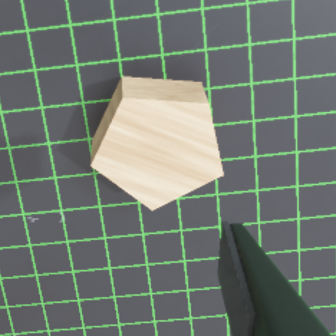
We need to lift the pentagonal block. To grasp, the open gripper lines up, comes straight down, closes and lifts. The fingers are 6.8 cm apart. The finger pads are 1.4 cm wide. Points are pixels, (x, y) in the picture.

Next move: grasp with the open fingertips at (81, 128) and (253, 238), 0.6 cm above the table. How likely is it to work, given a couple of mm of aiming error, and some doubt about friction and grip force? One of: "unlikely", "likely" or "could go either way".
likely
